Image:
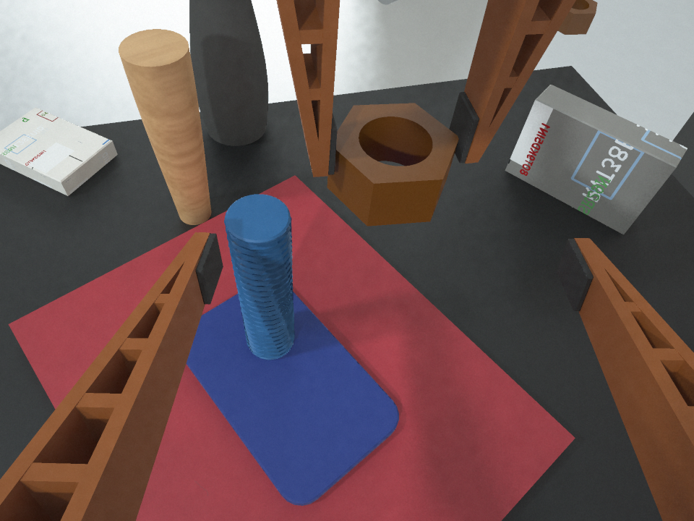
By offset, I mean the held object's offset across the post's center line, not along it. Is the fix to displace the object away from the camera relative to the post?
No
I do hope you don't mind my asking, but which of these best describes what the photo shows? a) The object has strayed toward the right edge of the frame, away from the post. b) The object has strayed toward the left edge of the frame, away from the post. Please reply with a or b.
a
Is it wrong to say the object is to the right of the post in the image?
No
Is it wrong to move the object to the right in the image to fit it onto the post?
Yes
